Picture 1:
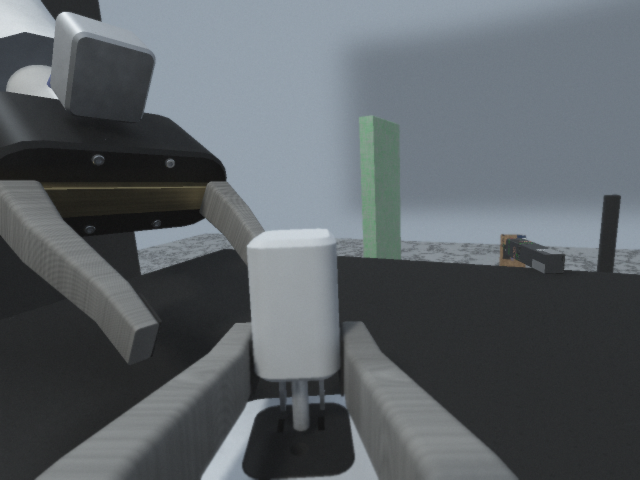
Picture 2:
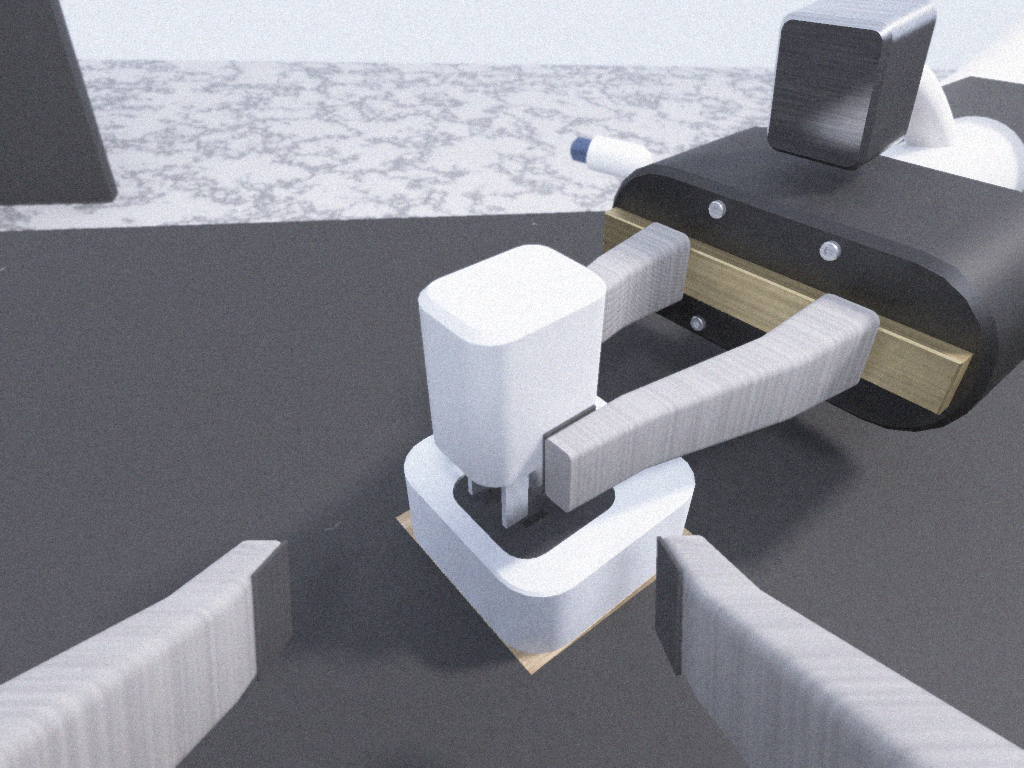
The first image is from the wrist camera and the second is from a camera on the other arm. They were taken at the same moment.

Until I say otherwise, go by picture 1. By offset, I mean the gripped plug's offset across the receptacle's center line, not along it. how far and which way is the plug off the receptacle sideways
1 mm right

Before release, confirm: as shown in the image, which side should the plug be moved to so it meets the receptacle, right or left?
Left

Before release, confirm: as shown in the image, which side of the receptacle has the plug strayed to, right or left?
Right

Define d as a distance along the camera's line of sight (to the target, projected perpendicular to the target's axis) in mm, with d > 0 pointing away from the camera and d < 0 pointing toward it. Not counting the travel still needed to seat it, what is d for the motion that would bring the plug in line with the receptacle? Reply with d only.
-5

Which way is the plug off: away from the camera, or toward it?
away
